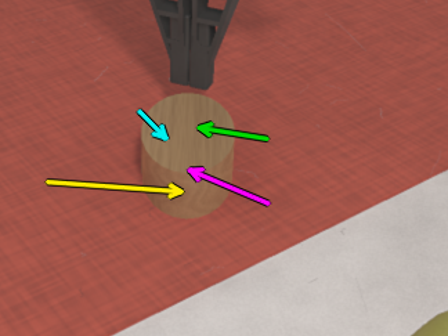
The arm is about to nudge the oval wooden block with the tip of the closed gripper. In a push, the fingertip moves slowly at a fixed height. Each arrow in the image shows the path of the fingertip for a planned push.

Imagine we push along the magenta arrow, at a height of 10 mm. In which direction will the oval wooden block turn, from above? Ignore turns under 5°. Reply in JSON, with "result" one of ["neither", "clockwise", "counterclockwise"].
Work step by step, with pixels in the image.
The push goes from (267, 203) to (190, 170).
In the image, it goes mostly left.
The center of mass is at (187, 152).
The push's line passes below the center of mass.
Pushing left, below the center of mass, turns it clockwise.
Answer: {"result": "clockwise"}
